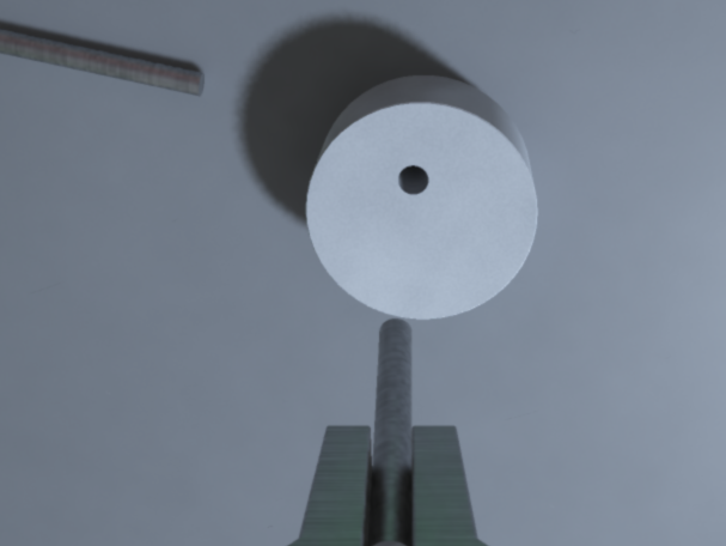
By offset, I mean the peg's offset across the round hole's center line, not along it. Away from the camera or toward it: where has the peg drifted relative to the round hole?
Away from it
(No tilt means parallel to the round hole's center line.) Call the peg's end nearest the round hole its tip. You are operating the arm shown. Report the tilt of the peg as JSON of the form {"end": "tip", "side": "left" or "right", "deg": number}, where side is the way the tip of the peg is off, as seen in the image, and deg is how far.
{"end": "tip", "side": "left", "deg": 3}
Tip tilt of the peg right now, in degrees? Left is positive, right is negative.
+3°
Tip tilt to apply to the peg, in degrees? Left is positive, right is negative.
-3°
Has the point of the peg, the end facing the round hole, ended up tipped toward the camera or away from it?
Toward the camera
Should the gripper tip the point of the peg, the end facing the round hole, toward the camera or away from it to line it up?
Away from it
